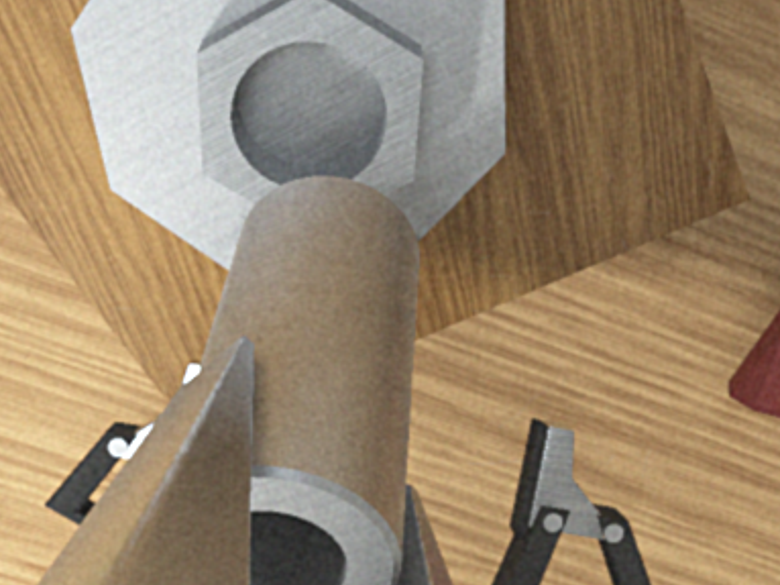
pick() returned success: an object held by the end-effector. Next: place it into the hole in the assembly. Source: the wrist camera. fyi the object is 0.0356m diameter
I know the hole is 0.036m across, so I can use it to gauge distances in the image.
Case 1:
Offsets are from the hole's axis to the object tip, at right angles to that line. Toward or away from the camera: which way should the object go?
Toward the camera

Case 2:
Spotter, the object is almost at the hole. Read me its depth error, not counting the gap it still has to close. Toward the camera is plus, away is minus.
-8 mm

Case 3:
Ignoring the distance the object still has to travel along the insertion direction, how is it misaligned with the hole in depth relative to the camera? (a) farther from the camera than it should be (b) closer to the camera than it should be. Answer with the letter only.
a

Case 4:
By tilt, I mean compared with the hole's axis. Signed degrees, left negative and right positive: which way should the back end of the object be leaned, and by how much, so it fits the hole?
+4°

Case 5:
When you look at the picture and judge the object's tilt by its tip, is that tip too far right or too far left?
The tip is too far right.

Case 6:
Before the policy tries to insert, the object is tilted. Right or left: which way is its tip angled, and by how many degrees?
Right, 4 degrees

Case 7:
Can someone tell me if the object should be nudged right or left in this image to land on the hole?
It should be nudged left.

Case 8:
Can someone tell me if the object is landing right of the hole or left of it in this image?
It's landing right of it.

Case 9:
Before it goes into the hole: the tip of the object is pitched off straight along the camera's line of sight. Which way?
Toward the lens

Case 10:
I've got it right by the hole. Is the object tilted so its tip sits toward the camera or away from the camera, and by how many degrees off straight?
Tip toward the camera, 5°
